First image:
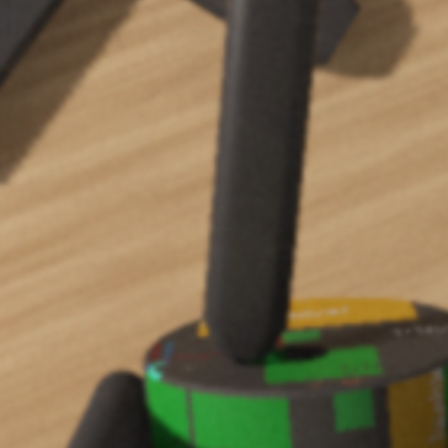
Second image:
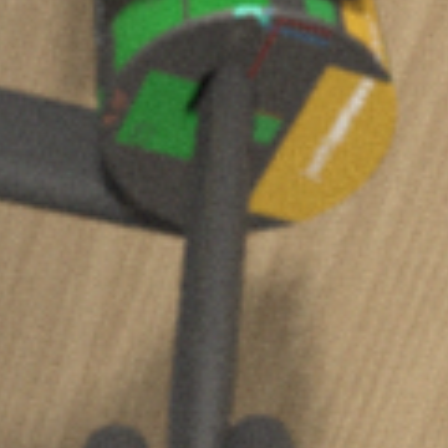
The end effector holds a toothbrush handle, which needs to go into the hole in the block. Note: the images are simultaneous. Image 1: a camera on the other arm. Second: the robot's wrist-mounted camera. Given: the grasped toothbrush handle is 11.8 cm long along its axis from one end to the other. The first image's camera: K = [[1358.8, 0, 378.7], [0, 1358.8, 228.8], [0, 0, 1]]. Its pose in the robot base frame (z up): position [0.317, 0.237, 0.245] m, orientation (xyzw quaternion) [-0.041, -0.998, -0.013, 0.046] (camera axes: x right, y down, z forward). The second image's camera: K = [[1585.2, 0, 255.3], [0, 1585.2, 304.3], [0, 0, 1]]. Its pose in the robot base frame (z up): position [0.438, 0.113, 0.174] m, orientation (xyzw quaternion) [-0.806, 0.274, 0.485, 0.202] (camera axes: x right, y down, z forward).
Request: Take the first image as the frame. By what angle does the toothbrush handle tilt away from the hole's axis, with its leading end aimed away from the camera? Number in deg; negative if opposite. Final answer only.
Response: 5
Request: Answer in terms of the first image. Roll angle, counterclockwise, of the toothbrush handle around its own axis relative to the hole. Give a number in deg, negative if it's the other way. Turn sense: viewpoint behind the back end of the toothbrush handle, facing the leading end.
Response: -2
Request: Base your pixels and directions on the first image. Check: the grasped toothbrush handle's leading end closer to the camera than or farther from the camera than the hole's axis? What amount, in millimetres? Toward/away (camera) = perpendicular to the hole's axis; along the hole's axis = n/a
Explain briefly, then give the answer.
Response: The first image: leading end at [242, 353], hole at [281, 355]
The second image: leading end at [229, 78], hole at [217, 100]
Let g be the gap along the axis, d the offset away from the first image's camera, and s the offset to the right in the first image
s ≈ -4.4 mm
In the first image it looks 0.6 mm out along the axis: 0.96 g + 0.29 d = 0.6
In the second image it looks 1.8 mm across the axis (right is positive): 0.9 d - 0.44 s = 1.8
Solving: g = 0.7 mm, d = -0.2 mm
Final answer: closer, 0.2 mm
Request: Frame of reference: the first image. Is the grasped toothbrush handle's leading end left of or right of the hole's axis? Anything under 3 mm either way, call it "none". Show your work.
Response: Leading end at [242, 353], hole at [281, 355]
Gap along the axis ≈ 0.7 mm
Pushed straight in, it lands at [243, 359]
Its miss has a component of 38.3 px left
Scale that way ≈ 8.78 px/mm
Offset = 38.3 / 8.78 = 4.4 mm
Final answer: left
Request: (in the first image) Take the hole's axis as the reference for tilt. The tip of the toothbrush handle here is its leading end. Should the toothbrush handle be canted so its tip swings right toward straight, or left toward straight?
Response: Right
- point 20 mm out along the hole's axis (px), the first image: [267, 183]
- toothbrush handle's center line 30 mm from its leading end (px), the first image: [266, 94]
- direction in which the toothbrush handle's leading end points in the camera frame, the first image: [-0.11, 0.96, 0.26]
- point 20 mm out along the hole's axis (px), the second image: [229, 210]
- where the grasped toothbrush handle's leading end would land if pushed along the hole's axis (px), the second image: [228, 75]
